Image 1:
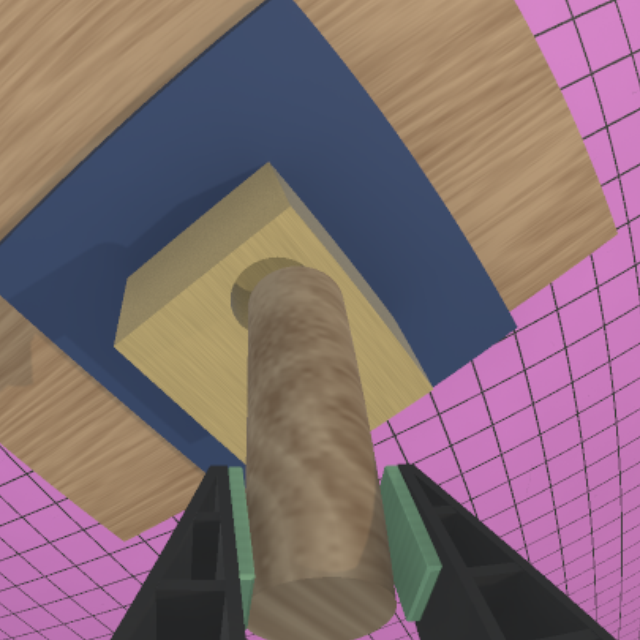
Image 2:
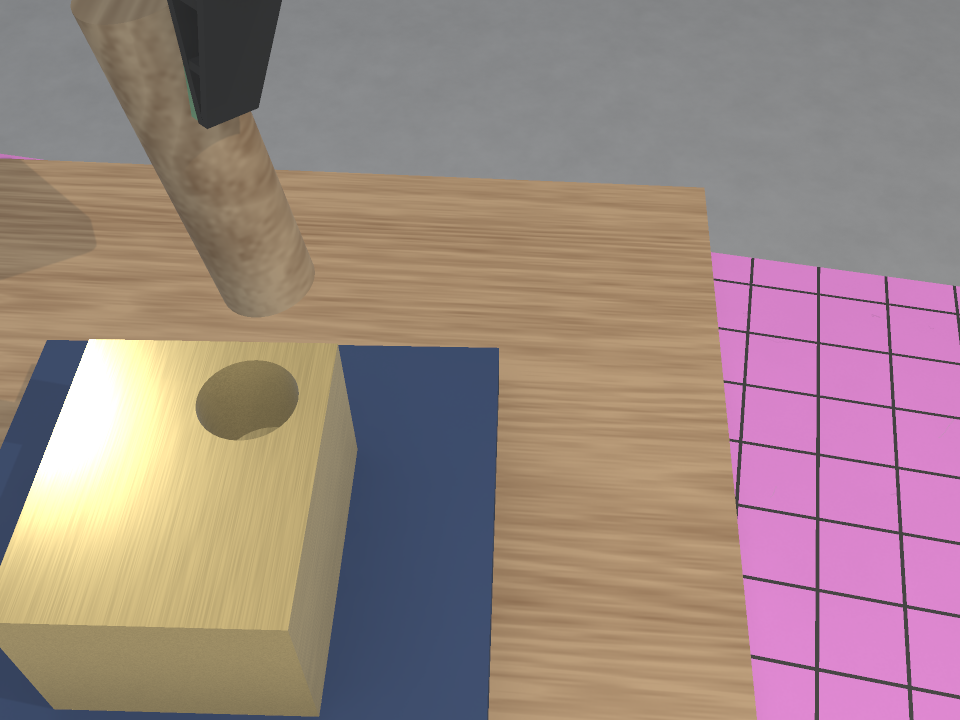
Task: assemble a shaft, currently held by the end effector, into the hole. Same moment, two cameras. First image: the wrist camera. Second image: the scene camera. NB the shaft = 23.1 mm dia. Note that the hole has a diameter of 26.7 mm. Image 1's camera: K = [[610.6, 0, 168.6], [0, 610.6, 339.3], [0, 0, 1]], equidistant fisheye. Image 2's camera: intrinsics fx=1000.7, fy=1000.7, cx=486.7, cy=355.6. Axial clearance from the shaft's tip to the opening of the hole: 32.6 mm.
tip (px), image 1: (296, 307)
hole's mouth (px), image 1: (275, 298)
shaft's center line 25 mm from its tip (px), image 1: (303, 377)
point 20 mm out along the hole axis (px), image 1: (284, 332)
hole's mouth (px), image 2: (247, 399)
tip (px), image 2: (268, 281)
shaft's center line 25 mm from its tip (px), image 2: (233, 205)
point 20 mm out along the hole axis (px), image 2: (231, 348)
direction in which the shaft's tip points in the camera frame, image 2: [0.15, 0.62, 0.77]
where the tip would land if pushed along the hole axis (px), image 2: (290, 368)
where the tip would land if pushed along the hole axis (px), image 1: (278, 254)
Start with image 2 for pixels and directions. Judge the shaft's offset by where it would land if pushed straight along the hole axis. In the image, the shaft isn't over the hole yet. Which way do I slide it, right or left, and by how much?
Left, 13 mm
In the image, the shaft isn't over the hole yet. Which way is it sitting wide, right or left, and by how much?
Right, 13 mm
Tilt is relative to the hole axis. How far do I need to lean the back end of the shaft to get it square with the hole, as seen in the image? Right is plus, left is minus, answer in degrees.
8.1°
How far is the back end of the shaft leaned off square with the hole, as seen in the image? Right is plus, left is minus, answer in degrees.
-8.1°
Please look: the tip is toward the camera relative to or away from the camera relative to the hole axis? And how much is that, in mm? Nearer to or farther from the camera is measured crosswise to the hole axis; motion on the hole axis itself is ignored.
6 mm away
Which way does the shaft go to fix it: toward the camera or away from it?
Toward the camera, 6 mm.
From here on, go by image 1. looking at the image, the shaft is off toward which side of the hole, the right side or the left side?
the right side
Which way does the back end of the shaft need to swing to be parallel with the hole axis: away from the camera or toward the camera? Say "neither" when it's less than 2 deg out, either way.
toward
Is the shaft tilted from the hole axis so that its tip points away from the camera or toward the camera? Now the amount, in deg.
4.8 deg toward
